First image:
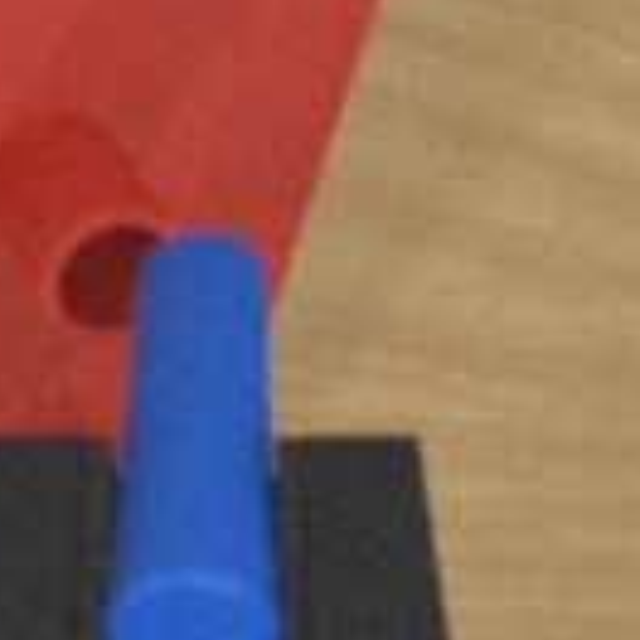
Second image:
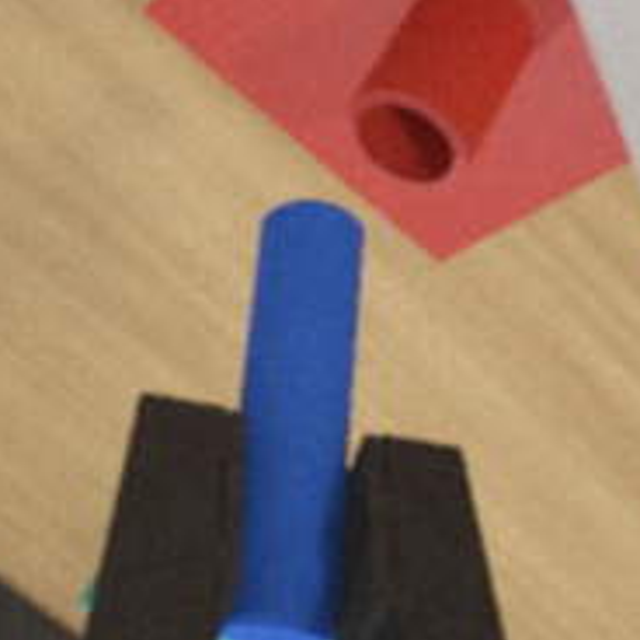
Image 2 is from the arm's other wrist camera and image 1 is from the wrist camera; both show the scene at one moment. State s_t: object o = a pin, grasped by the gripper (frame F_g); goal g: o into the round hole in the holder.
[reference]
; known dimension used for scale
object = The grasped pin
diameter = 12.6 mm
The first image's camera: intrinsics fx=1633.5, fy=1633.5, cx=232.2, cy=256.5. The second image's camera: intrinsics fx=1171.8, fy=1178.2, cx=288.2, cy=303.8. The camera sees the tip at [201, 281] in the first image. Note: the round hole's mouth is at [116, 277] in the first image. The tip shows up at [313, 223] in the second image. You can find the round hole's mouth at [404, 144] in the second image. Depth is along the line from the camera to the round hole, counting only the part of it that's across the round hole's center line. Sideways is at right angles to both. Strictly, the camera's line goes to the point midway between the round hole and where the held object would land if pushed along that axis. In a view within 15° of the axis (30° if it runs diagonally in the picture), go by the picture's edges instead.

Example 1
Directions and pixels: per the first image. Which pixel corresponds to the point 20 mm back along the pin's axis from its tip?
[197, 403]

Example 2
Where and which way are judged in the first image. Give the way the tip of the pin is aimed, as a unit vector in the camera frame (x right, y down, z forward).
[0.00, -0.52, 0.86]

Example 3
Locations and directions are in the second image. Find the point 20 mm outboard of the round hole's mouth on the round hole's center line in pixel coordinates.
[333, 265]

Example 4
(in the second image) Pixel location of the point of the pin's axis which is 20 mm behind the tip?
[298, 376]

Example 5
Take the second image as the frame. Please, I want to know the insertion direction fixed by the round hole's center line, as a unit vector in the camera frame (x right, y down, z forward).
[0.44, -0.74, 0.50]

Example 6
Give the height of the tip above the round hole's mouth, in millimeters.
12.5

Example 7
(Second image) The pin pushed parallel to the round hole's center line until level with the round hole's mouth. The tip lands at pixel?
[356, 152]

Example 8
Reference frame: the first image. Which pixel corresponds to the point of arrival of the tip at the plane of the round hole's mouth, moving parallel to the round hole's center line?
[158, 220]

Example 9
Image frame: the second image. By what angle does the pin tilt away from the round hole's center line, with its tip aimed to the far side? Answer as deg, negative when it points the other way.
0

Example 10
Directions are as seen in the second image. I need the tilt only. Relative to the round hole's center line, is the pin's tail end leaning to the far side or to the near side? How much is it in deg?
0°

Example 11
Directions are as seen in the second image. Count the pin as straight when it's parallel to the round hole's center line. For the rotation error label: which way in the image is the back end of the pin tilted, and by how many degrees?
Right, 22°

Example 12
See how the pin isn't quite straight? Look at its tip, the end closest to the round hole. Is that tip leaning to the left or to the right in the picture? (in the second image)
Left

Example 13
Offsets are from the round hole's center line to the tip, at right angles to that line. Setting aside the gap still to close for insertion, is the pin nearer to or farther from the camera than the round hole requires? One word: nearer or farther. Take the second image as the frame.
farther

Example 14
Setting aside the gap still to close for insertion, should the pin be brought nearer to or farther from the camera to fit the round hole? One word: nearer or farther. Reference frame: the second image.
nearer

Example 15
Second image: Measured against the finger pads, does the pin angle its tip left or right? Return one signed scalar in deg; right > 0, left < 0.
0

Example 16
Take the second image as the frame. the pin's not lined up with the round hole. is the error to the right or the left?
to the left

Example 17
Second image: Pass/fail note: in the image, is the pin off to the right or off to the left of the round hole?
Off to the left

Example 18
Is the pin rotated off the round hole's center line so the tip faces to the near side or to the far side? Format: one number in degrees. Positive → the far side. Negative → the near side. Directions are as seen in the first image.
11
